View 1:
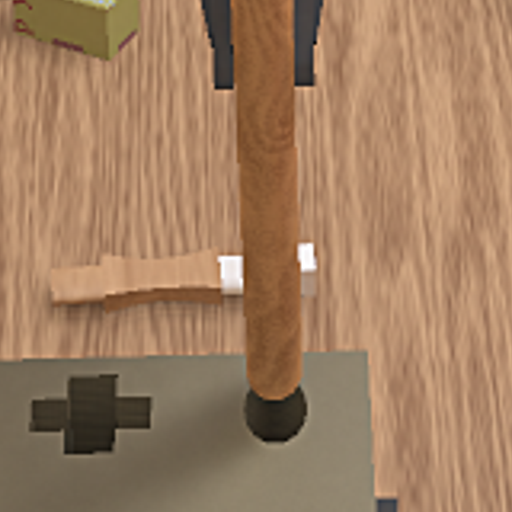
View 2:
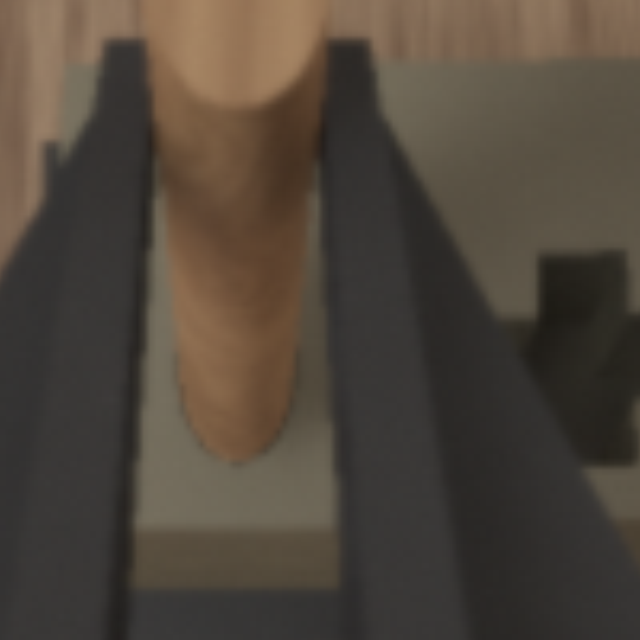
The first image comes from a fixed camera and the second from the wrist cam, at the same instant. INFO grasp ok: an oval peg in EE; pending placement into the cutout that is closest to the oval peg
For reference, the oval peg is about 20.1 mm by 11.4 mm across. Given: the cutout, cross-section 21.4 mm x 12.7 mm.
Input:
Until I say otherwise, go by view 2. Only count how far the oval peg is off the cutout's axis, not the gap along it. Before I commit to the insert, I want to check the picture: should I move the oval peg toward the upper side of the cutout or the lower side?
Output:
Move it toward the upper side in the picture.
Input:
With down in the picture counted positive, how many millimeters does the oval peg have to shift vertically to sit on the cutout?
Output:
-2 mm
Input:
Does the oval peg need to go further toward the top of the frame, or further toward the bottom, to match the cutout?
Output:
Further toward the top
